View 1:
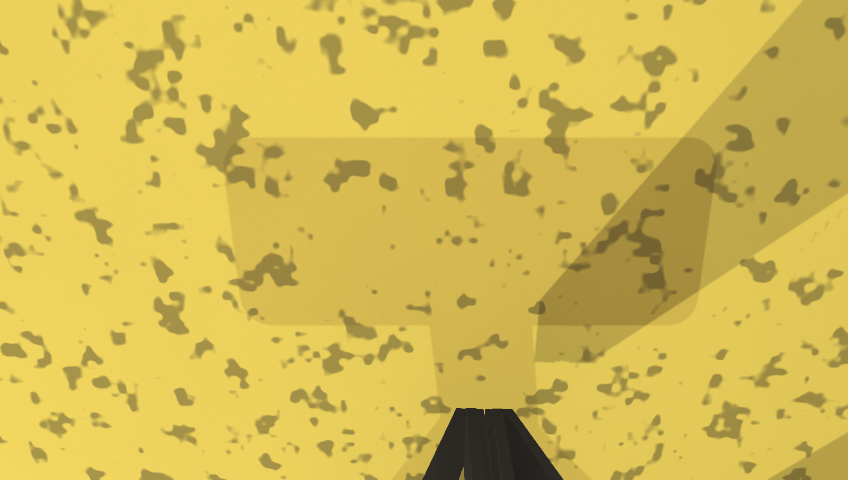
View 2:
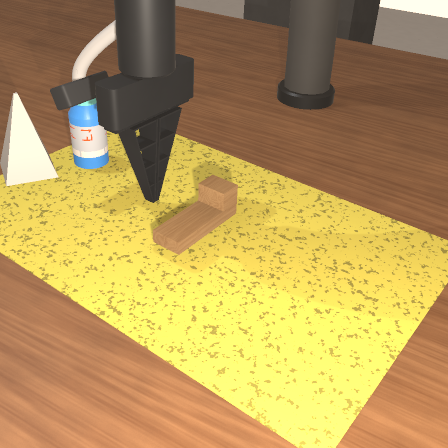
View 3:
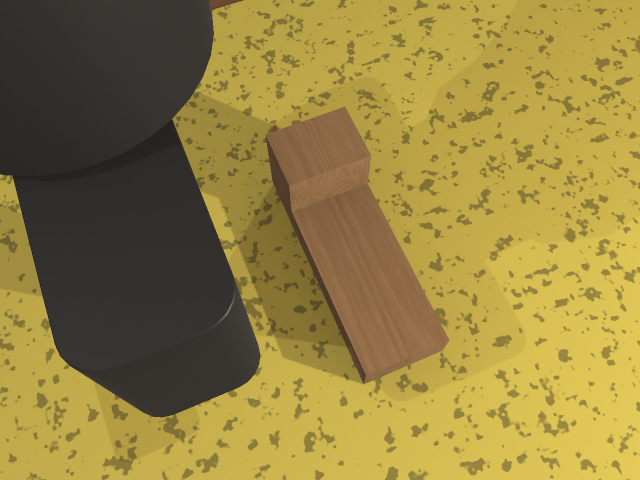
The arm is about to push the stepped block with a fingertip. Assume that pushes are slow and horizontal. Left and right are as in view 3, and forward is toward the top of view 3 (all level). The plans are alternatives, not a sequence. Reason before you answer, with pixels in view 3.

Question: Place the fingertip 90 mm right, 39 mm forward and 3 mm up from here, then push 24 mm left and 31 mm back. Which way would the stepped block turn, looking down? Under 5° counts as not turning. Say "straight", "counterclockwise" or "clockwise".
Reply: Center of mass: [343, 228]
Path: [432, 216] to [376, 288]
Looking along the push, its line passes 25 mm left of the center of mass.
Pushing on the left turns it clockwise.
Answer: clockwise

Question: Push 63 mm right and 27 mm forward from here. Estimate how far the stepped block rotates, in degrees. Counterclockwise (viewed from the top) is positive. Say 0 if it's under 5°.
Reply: Center of mass: [343, 228]
Path: [205, 310] to [367, 246]
Looking along the push, its line passes 10 mm right of the center of mass.
Pushing on the right turns it counterclockwise.
Answer: 23

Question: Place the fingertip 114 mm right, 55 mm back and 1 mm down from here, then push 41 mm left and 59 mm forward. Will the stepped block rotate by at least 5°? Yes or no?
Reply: Center of mass: [343, 228]
Path: [518, 461] to [394, 302]
Looking along the push, its line passes 1 mm left of the center of mass.
That leaves almost no lever to turn it.
Answer: No
